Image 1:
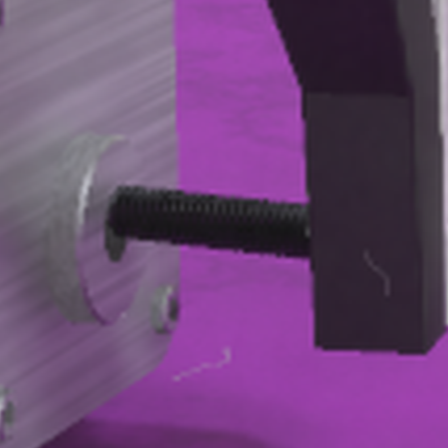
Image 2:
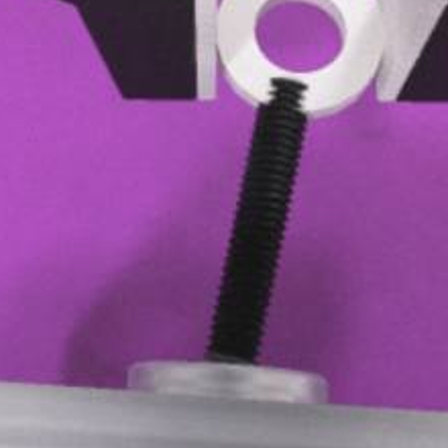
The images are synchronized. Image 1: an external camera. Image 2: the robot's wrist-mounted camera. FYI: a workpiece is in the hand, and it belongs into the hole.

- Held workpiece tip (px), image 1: [120, 211]
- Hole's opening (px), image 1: [116, 230]
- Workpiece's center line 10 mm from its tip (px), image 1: [216, 221]
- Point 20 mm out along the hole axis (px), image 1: [325, 243]
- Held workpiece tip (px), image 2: [230, 363]
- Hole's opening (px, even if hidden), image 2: [228, 371]
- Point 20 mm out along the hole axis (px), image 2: [240, 147]
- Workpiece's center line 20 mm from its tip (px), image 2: [276, 141]
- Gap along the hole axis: 0.5 mm
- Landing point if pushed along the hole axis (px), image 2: [230, 369]
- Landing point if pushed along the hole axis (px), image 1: [115, 210]
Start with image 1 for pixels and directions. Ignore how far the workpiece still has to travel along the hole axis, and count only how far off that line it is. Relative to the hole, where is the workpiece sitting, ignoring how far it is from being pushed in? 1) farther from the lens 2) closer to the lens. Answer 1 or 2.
2
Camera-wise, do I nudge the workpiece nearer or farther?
farther
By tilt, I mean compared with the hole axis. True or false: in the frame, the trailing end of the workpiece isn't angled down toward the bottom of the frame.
False
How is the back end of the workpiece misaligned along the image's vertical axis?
Tilted down
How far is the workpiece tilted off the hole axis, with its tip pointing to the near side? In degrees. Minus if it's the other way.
-9
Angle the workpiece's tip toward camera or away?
toward
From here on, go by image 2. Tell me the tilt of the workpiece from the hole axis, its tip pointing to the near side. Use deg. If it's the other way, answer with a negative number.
0
